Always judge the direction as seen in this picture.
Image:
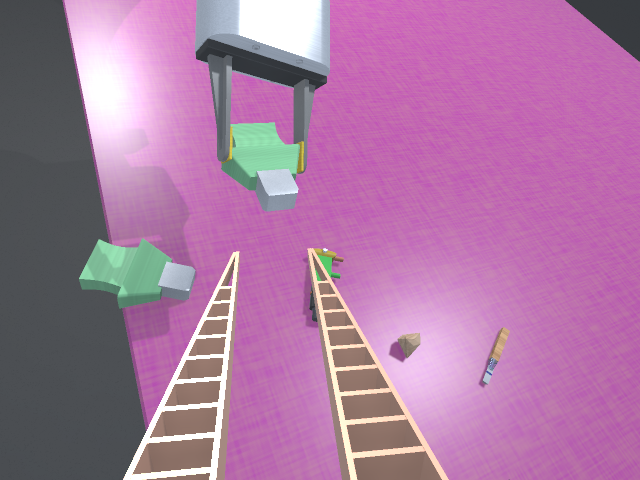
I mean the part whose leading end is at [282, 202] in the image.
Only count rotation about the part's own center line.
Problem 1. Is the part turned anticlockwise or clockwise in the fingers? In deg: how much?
16 deg anticlockwise

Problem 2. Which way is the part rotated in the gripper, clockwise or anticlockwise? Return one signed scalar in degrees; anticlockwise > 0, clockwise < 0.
16
